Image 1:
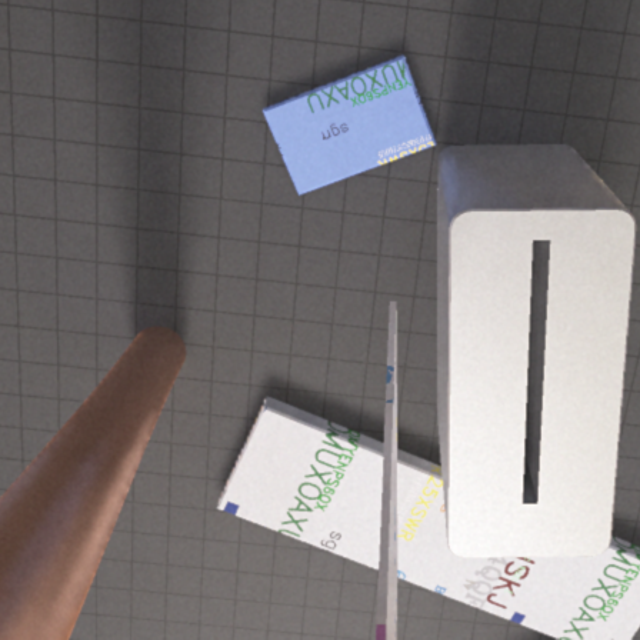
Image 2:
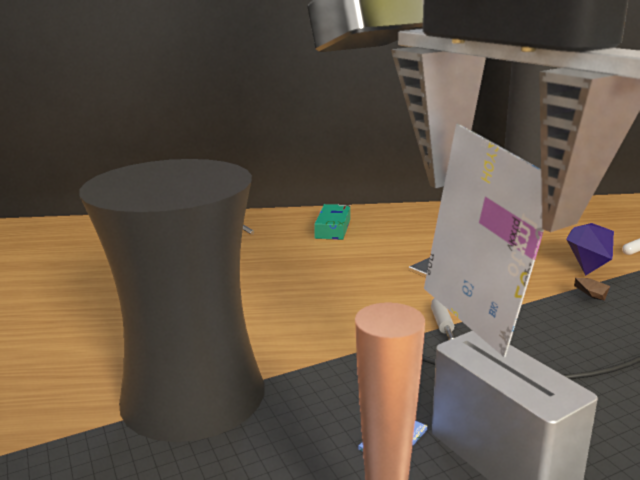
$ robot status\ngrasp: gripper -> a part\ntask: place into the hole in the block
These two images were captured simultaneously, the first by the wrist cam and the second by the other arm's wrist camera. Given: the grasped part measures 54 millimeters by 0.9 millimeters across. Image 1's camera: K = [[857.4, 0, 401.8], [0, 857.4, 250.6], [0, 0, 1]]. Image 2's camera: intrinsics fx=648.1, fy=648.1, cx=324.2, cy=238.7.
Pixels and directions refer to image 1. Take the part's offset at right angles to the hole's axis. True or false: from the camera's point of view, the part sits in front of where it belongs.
True
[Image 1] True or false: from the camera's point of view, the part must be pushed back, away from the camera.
True
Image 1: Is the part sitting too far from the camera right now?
No
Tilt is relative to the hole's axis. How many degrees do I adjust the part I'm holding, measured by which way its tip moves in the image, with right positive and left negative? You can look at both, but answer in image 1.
-2°
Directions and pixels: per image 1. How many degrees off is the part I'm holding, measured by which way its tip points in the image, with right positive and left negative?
2°
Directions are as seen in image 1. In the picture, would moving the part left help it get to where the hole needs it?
No
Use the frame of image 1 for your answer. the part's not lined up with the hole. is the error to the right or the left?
to the left
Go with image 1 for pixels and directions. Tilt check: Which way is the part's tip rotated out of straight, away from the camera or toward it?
The tip is rotated 11° toward the camera.
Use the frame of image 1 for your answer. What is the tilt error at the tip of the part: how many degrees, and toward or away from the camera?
11° toward the camera
